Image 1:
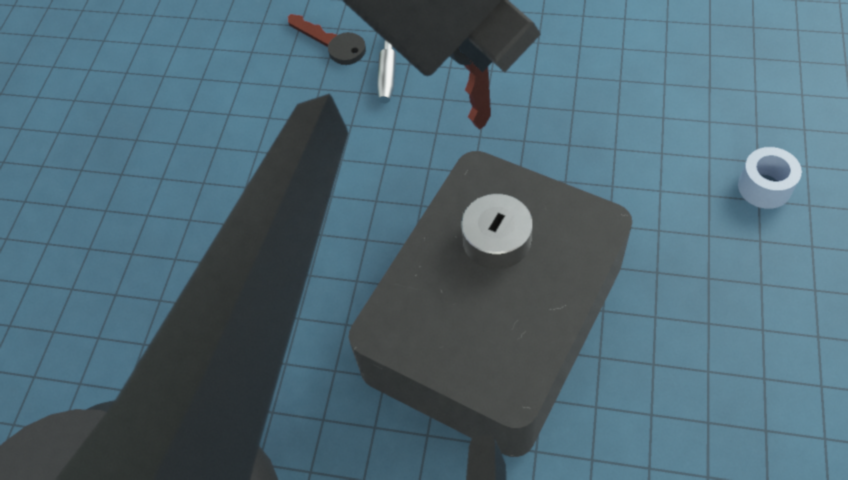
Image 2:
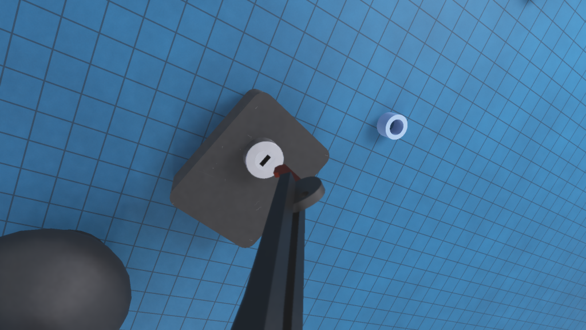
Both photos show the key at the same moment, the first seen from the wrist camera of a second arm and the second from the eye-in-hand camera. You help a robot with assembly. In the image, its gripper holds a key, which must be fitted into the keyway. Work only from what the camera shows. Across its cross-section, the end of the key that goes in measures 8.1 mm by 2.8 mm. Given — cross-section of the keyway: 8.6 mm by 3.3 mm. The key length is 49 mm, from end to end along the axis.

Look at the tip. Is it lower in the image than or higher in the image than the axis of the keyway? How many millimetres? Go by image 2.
Higher, 10.1 mm
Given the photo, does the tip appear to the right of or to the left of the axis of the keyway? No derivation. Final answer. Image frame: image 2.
Left
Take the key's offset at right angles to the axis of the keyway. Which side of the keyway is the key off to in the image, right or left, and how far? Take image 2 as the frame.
Left, 2.7 mm
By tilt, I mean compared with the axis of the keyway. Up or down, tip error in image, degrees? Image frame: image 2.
Down 4°
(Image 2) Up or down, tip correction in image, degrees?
Up 4°
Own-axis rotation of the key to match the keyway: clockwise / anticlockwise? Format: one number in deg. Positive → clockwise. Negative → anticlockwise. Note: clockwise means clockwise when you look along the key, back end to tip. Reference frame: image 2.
-21
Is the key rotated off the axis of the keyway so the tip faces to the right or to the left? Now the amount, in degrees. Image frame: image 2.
Right, 1°
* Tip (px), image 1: [479, 125]
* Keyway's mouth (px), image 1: [496, 222]
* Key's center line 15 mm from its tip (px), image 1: [477, 93]
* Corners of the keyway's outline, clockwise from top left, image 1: [497, 212], [505, 215], [495, 232], [487, 229]
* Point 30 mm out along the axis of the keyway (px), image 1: [496, 175]
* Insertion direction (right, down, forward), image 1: [0.08, 0.52, 0.85]
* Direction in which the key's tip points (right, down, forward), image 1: [0.11, 0.57, 0.81]
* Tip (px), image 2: [277, 168]
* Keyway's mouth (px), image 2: [265, 160]
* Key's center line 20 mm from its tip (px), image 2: [288, 179]
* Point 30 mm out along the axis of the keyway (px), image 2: [275, 175]
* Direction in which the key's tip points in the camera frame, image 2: [-0.28, -0.24, 0.93]
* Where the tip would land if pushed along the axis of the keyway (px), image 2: [260, 146]
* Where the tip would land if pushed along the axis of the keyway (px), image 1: [481, 202]
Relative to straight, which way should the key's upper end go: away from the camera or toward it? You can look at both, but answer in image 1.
Its upper end should go toward the camera.
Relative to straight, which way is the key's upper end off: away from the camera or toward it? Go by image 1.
Its upper end is off away from the camera.
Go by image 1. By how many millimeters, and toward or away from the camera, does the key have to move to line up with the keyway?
9.0 mm toward the camera.
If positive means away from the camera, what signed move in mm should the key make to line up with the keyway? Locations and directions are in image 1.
-9.0 mm
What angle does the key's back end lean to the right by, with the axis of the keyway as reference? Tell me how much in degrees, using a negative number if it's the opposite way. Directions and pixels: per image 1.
-2
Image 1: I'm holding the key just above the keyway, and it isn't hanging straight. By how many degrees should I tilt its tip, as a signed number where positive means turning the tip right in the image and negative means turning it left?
-2°
